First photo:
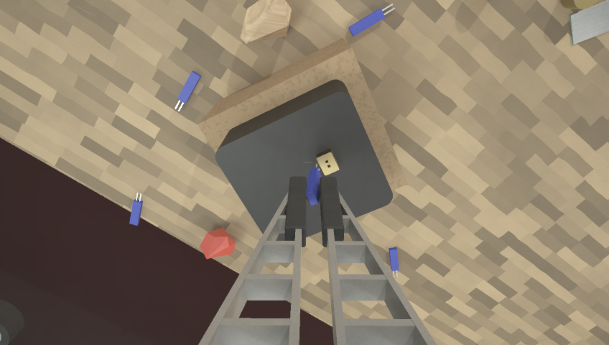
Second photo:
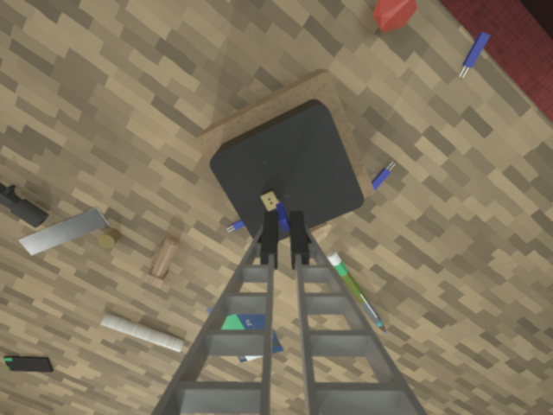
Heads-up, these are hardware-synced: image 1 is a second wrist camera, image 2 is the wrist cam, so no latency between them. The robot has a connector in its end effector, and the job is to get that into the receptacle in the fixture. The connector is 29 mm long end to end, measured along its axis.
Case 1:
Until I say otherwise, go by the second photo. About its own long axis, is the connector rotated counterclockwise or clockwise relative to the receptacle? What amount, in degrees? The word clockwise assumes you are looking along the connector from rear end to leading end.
Can't tell exactly from this view: probably between 12.0 degrees clockwise and 24.0 degrees counterclockwise. A closer look or another angle would help.

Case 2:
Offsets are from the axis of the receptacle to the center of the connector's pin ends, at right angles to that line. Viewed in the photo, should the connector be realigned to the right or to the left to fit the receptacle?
Left

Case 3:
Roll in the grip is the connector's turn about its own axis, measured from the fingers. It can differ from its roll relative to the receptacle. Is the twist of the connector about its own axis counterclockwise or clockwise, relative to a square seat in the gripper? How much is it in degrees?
Can't tell exactly from this view: somewhere between 7.0 degrees clockwise and 29.0 degrees counterclockwise. A closer look or another angle would help.

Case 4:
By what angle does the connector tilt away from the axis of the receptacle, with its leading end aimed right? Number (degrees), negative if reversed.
-5.4

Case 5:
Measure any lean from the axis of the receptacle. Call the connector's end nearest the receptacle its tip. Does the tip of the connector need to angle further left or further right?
Further right

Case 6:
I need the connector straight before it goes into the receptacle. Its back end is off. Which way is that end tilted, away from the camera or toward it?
Toward the camera.

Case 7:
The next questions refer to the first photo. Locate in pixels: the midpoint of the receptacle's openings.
(327, 164)

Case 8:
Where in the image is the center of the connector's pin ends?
(317, 166)

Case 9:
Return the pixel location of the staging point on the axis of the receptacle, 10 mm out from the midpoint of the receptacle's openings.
(329, 173)

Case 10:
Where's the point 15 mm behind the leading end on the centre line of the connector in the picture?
(314, 181)

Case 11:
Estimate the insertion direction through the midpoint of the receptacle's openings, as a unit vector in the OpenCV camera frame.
[0.01, -0.42, 0.91]

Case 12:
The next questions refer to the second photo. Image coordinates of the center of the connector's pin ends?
(279, 202)

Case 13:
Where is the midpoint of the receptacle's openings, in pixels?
(270, 201)

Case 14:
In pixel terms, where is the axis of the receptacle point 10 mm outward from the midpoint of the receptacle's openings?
(269, 208)

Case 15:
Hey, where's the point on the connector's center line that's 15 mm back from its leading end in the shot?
(282, 213)

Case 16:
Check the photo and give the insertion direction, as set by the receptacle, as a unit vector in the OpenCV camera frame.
[0.01, -0.42, 0.91]

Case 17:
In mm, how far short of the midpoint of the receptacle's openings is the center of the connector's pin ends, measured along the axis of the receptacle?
2.2 mm

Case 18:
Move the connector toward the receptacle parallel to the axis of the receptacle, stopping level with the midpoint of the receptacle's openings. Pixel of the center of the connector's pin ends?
(279, 200)

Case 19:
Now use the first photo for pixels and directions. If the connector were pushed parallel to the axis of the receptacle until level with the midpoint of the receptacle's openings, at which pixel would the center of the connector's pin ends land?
(317, 164)
